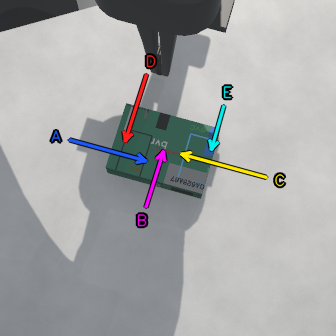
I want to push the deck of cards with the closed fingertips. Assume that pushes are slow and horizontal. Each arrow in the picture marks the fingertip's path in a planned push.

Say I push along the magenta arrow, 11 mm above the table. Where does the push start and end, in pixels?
From (146, 206) to (163, 151)

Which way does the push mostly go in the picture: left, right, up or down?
up

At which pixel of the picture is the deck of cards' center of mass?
(163, 151)

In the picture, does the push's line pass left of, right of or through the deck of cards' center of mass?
Through it

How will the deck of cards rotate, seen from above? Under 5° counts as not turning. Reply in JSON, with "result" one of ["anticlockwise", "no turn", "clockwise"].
{"result": "no turn"}
